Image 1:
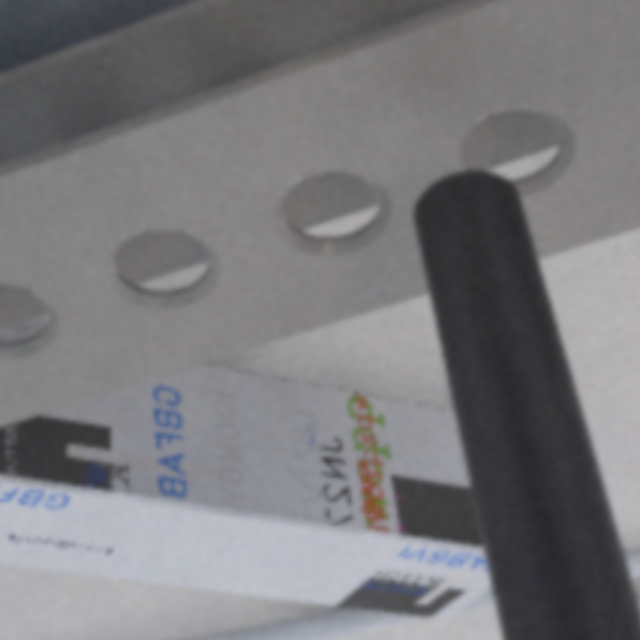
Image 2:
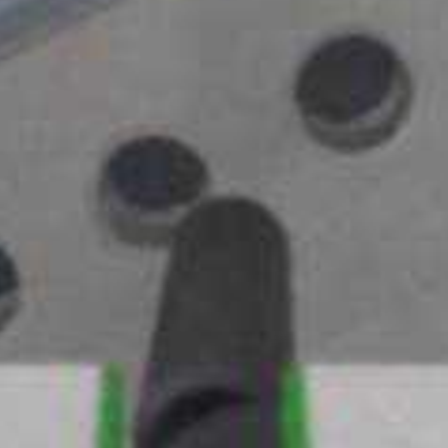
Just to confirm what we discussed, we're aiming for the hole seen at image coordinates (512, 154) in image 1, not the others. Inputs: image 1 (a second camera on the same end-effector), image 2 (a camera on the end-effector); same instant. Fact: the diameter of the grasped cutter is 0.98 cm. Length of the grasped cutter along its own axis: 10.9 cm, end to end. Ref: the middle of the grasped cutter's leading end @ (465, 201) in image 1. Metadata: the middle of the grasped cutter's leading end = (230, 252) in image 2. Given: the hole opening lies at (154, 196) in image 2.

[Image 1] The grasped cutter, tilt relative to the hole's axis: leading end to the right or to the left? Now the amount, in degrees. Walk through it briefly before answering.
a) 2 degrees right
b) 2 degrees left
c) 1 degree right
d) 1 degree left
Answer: Leading end at (465, 201)
30 mm back along its center line: (535, 481)
If it were straight, that would be at (522, 480)
The difference has a component of 12.8 px to the right
At about 13.37 px/mm, that's 12.8 / 13.37 = 1.0 mm
Its rear end leans asin(1.0 / 30) = 2° that way, so its leading end points to the left
Answer: b
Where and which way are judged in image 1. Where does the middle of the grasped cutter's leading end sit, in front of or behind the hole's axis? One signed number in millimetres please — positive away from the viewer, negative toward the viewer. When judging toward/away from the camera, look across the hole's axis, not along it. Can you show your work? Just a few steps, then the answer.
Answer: Leading end at (465, 201), hole at (512, 154)
Gap along the axis ≈ 9.4 mm
Pushed straight in, it lands at (450, 132)
Its miss has a component of 33.9 px toward the viewer
Scale that way ≈ 7.59 px/mm
Offset = 33.9 / 7.59 = 4.5 mm
Answer: -4.5
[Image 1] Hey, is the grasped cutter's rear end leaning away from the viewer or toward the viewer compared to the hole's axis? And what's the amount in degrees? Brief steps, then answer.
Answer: Leading end at (465, 201)
30 mm back along its center line: (535, 481)
If it were straight, that would be at (522, 480)
The difference has a component of 3.2 px away from the viewer
At about 7.81 px/mm, that's 3.2 / 7.81 = 0.4 mm
Its rear end leans asin(0.4 / 30) = 1° that way, so its leading end points toward the viewer
Answer: away, 1 degree
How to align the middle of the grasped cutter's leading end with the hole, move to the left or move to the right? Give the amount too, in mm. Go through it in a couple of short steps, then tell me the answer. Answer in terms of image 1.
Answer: Leading end at (465, 201), hole at (512, 154)
Gap along the axis ≈ 9.4 mm
Pushed straight in, it lands at (450, 132)
Its miss has a component of 55.5 px to the left
Scale that way ≈ 10.53 px/mm
Offset = 55.5 / 10.53 = 5.3 mm
Answer: right, 5.3 mm
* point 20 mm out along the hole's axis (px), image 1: (551, 310)
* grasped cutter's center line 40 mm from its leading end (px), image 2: (218, 402)
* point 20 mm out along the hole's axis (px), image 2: (149, 251)
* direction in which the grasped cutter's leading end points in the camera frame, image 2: [0.03, -0.37, 0.93]
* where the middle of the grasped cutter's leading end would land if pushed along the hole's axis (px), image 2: (229, 226)
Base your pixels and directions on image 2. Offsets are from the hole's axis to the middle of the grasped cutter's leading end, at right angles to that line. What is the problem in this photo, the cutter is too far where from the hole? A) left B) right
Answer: B
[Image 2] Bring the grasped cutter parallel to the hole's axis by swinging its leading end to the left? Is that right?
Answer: yes
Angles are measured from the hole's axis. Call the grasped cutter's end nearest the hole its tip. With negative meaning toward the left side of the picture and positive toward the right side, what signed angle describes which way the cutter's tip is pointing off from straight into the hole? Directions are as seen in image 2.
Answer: +2°
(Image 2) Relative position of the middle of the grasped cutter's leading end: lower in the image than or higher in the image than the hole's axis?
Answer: lower
